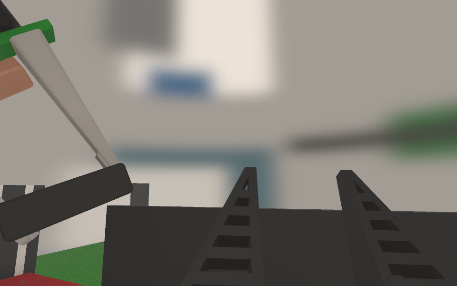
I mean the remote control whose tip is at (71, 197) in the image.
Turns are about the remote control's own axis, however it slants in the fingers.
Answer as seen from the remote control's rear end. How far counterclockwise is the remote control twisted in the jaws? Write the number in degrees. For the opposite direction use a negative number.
17

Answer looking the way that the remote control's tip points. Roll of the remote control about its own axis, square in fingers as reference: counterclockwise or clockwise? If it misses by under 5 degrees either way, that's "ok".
counterclockwise

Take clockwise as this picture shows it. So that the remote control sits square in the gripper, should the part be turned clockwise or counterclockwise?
counterclockwise
